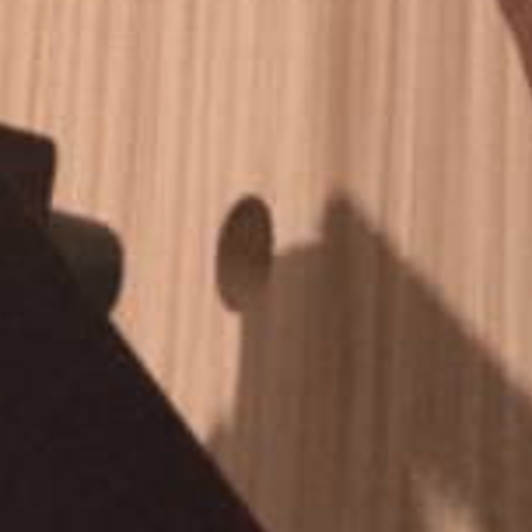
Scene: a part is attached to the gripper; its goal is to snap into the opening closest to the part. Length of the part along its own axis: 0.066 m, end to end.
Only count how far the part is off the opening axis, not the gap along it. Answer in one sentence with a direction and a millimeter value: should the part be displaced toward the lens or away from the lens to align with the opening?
It should be displaced 4.8 mm away from the lens.
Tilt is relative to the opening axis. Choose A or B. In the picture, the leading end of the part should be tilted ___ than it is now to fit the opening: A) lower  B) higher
B
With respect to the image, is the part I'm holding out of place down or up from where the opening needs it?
down
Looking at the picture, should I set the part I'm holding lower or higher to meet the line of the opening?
higher
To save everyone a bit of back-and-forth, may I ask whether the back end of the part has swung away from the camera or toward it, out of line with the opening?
Toward
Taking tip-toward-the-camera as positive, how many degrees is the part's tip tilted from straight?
-7 degrees
